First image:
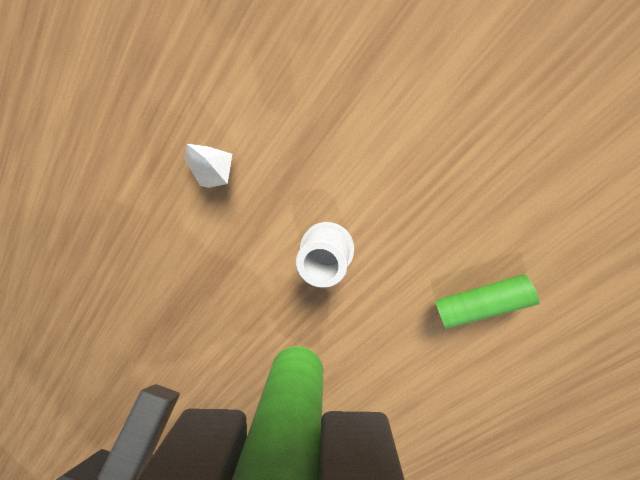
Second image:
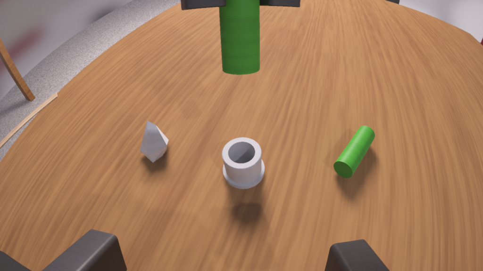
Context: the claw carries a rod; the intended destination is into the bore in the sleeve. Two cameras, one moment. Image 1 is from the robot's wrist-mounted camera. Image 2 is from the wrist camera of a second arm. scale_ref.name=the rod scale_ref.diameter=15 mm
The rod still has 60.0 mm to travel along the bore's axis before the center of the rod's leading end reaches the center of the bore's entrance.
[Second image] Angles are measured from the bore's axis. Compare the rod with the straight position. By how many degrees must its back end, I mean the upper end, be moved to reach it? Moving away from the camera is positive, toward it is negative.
-15°
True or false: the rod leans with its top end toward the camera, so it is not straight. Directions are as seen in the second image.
False
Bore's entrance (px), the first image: (320,265)
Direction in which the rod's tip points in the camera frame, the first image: [0.03, -0.13, 0.99]
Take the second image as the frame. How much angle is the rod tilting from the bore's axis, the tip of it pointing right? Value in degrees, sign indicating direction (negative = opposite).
-4
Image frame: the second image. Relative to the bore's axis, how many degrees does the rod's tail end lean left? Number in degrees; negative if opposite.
-4
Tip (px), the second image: (241,69)
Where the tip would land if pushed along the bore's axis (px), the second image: (248,156)
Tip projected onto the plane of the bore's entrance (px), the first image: (327,274)
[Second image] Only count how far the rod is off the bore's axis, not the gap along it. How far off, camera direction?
3 mm too close to the camera.
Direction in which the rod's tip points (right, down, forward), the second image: [0.03, 0.83, 0.56]
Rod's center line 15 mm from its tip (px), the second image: (240,32)
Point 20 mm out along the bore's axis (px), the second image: (238,130)
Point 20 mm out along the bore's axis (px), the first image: (312,286)
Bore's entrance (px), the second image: (241,152)
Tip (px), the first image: (297,370)
